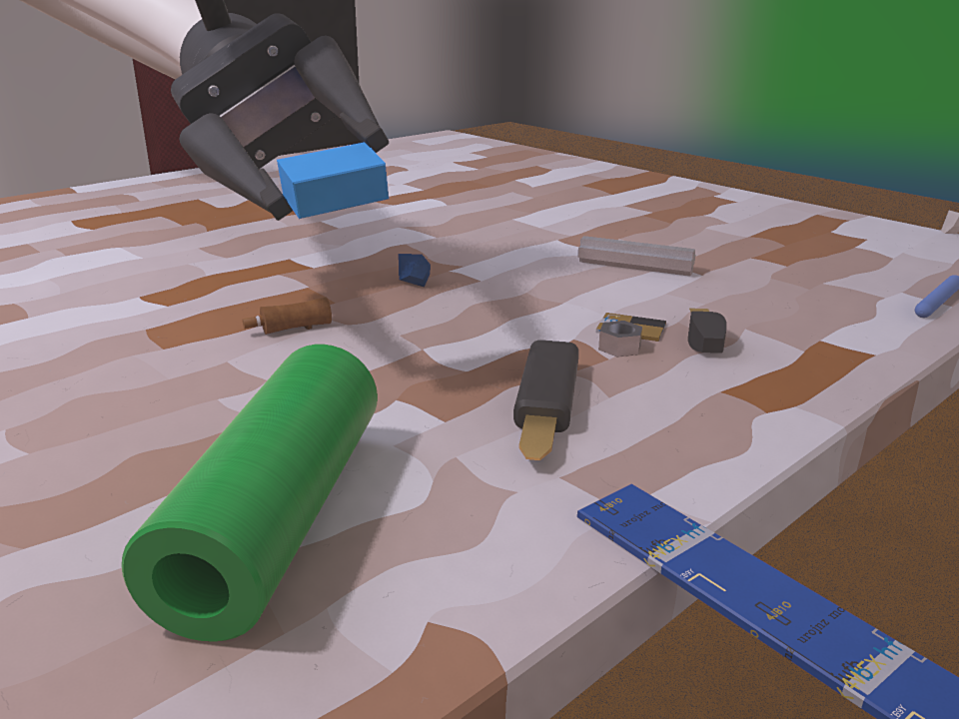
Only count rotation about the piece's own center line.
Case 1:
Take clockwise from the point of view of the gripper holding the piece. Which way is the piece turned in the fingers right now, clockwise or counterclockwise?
Counterclockwise
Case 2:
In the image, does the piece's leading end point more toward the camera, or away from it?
Toward
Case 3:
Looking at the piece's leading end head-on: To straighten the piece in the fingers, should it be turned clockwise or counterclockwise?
Counterclockwise
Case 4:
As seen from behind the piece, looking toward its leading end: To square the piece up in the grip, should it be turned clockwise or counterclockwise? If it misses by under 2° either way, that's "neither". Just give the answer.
Clockwise
